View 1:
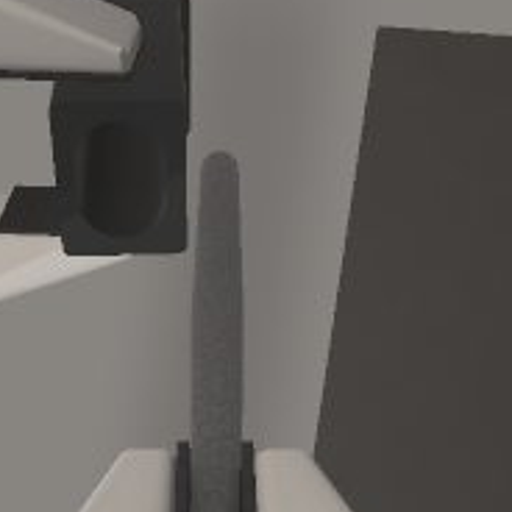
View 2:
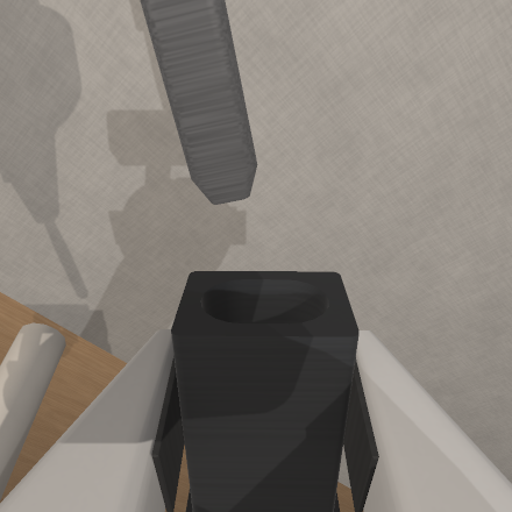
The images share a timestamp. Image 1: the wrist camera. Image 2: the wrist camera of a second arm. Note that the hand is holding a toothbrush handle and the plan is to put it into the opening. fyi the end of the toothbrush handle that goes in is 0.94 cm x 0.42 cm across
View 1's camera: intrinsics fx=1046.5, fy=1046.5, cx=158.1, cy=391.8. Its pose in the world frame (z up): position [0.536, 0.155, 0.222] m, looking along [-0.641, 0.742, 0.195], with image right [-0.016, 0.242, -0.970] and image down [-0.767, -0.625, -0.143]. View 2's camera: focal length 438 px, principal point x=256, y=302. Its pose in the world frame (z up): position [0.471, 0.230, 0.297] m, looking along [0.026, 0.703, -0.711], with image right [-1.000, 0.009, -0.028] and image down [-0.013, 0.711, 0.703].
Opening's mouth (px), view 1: x=121, y=182
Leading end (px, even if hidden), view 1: x=219, y=181
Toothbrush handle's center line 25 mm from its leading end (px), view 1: x=218, y=260
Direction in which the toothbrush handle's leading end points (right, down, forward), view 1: [0.06, -0.48, 0.88]
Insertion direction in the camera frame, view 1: [0.00, -0.64, 0.77]
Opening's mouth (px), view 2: x=264, y=299
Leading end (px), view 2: x=230, y=198
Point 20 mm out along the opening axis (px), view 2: x=266, y=137
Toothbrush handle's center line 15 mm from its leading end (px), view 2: x=203, y=84
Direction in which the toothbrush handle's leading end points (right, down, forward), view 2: [0.20, 0.82, 0.54]
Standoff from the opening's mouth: 9.6 mm
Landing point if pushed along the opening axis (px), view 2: x=232, y=260
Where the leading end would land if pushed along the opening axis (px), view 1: x=216, y=143
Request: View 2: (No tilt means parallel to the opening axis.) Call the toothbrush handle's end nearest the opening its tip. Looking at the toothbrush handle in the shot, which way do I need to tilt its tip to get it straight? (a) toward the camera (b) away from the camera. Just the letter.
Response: a
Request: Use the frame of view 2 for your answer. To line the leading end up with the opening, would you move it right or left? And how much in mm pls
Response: 4.4 mm right
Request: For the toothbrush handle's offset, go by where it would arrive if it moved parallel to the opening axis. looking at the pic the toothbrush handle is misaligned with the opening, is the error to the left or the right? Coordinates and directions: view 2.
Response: to the left
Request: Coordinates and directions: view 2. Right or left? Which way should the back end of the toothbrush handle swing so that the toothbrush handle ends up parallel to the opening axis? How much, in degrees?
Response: 11° right
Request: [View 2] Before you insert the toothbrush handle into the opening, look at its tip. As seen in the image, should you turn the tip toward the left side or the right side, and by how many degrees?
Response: The left side, 11 degrees
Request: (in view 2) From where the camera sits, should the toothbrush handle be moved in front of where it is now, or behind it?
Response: in front
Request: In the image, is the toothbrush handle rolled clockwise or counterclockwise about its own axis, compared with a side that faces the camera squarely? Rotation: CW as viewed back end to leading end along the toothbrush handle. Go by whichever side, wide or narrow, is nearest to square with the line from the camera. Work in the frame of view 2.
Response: Clockwise
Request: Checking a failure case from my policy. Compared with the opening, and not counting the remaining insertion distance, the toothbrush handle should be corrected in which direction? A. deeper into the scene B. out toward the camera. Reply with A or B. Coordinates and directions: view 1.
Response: A
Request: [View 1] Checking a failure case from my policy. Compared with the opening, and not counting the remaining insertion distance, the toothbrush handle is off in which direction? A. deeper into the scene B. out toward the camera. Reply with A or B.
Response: B
